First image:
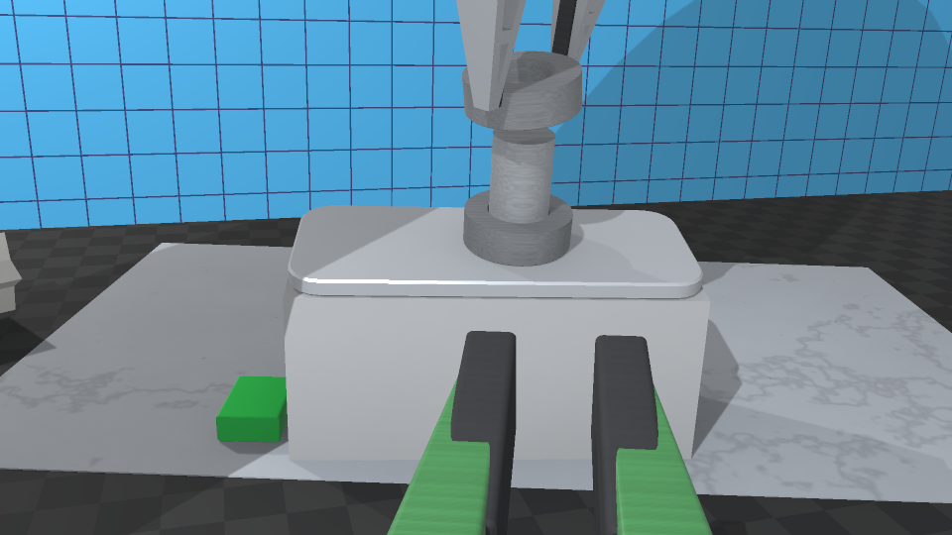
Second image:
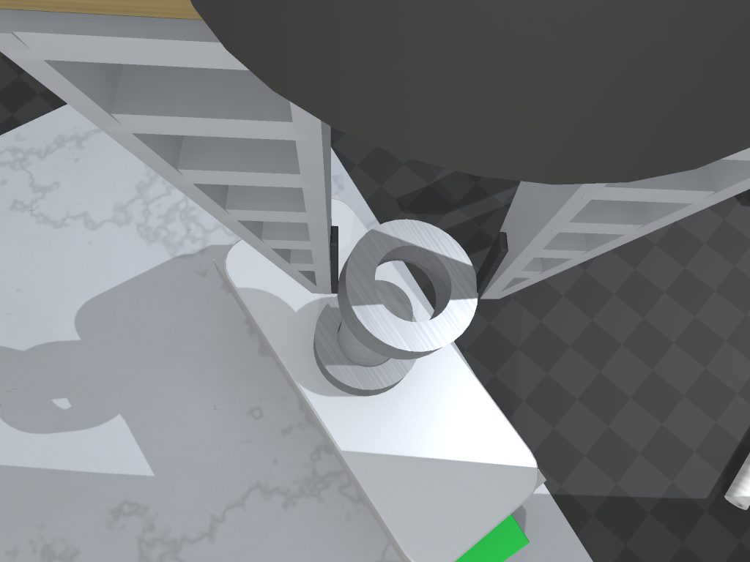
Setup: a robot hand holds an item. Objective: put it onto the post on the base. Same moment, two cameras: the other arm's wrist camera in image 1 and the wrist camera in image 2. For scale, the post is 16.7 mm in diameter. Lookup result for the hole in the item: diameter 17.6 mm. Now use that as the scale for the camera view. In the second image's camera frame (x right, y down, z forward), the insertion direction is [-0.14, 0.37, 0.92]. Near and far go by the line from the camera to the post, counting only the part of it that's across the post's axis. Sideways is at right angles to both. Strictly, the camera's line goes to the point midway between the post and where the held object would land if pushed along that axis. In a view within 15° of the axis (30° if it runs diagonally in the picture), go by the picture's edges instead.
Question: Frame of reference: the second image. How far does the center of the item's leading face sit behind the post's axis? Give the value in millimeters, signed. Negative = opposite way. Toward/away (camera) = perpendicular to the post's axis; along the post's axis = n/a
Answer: 2.6
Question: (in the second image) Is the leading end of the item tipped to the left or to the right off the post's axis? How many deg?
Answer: 7 degrees left
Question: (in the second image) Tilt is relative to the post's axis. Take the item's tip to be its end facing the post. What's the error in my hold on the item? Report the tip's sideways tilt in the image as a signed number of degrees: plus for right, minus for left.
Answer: -7°
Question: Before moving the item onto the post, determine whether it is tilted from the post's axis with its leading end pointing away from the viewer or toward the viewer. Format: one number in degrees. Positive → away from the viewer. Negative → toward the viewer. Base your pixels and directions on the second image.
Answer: 1
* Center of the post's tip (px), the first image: (524, 133)
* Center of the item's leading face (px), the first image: (523, 107)
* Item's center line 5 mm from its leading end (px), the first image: (522, 89)
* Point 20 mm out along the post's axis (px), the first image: (529, 59)
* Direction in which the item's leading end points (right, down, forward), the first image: [0.07, 0.85, 0.52]
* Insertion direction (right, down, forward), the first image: [-0.04, 0.88, 0.47]
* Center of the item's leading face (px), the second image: (400, 295)
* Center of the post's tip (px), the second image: (379, 311)
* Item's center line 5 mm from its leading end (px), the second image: (407, 289)
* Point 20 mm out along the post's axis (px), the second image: (393, 281)
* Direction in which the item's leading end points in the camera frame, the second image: [-0.25, 0.31, 0.92]
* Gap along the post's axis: 8.4 mm
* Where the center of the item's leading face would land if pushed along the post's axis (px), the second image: (394, 307)
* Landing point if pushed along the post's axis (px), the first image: (521, 138)
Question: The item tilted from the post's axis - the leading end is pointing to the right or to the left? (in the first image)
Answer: Right
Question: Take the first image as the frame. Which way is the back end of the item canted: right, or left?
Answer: It's canted left.
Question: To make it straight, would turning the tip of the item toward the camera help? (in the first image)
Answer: Yes
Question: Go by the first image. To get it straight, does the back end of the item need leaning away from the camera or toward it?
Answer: Away from the camera
